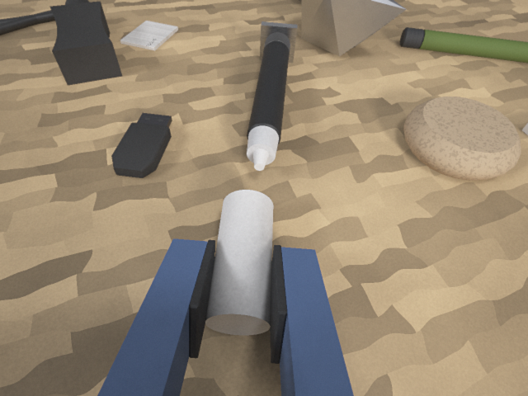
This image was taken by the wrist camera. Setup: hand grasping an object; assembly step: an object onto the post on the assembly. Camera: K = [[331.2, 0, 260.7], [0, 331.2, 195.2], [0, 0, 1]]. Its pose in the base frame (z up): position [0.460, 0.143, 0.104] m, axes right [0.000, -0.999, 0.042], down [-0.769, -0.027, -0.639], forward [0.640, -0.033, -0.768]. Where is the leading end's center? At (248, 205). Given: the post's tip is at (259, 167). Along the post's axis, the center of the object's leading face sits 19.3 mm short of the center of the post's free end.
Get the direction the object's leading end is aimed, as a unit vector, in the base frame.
[1.00, -0.04, 0.02]

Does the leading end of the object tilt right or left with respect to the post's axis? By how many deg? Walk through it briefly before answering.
Leading end at (248, 205)
30 mm back along its center line: (241, 284)
If it were straight, that would be at (235, 283)
The difference has a component of 5.9 px right
At about 3.32 px/mm, that's 5.9 / 3.32 = 1.8 mm
Its tail end leans asin(1.8 / 30) = 3° that way, so its leading end points left
Final answer: 3 degrees left

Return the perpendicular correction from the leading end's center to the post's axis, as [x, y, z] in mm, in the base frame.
[-0.2, -1.9, 0.3]

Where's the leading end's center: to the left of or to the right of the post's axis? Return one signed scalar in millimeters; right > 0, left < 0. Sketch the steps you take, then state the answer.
Leading end at (248, 205), post at (259, 167)
Gap along the axis ≈ 19.3 mm
Pushed straight on, it lands at (254, 167)
Its miss has a component of 4.7 px left
Scale that way ≈ 2.53 px/mm
Offset = 4.7 / 2.53 = 1.9 mm
Final answer: -1.9

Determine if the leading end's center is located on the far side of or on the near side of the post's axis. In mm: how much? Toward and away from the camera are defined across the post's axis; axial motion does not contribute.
0.5 mm to the far side

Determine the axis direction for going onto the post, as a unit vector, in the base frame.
[0.99, -0.10, 0.00]

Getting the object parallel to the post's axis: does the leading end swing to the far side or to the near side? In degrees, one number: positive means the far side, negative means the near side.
1

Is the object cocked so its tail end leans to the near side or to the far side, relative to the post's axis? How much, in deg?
1 degree to the far side
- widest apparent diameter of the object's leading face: 50 px
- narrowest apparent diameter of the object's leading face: 30 px
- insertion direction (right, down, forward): [0.10, -0.76, 0.64]
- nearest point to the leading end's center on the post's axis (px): (253, 205)
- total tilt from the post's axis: 3 degrees
